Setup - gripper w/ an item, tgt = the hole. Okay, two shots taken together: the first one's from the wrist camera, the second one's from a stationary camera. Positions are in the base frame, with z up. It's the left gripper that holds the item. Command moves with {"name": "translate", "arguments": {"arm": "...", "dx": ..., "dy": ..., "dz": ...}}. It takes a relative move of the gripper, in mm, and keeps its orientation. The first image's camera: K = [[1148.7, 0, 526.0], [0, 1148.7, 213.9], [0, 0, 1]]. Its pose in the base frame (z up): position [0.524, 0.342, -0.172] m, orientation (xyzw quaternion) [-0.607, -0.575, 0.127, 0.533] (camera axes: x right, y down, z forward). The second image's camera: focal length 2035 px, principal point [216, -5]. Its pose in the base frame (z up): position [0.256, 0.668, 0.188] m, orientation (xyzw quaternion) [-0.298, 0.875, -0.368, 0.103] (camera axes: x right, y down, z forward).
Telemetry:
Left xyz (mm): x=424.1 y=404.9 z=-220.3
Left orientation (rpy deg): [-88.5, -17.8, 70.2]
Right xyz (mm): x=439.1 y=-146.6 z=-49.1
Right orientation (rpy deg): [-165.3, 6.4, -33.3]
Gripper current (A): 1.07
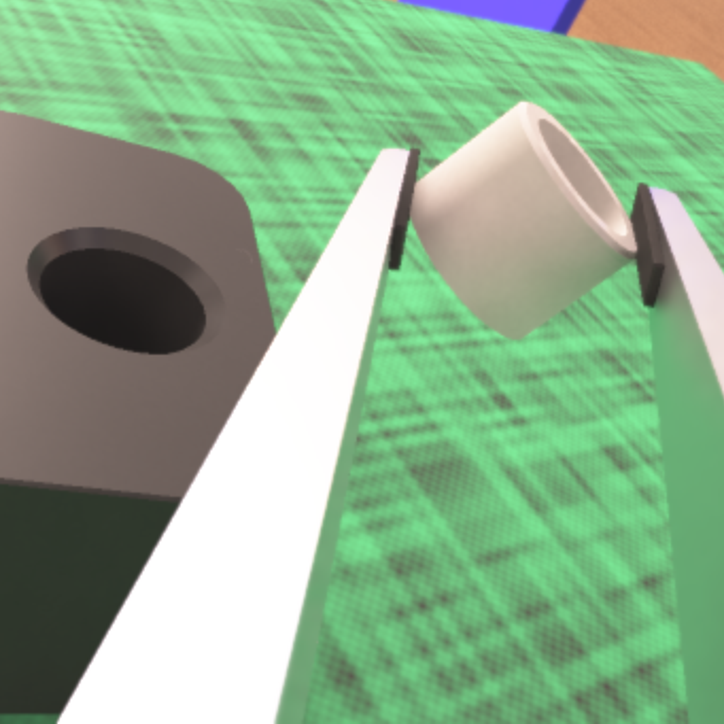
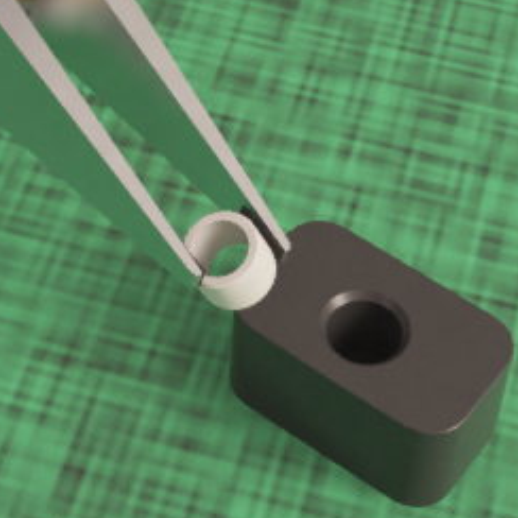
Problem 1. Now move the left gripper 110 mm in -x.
{"name": "translate", "arguments": {"arm": "left", "dx": -110.0, "dy": 0.0, "dz": 0.0}}
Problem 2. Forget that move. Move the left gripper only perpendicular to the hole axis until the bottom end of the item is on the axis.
{"name": "translate", "arguments": {"arm": "left", "dx": -25.3, "dy": -26.0, "dz": 0.0}}
